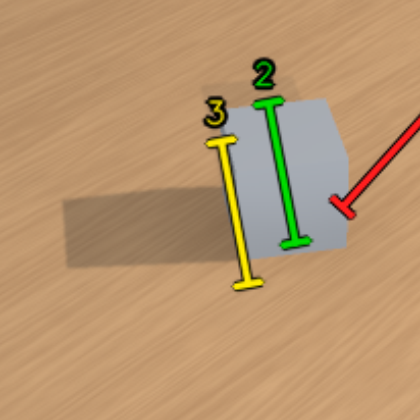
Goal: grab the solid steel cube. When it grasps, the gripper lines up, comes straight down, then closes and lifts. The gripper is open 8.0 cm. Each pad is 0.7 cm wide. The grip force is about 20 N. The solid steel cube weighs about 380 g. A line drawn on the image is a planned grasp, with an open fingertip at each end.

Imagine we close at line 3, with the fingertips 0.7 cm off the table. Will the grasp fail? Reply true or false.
false
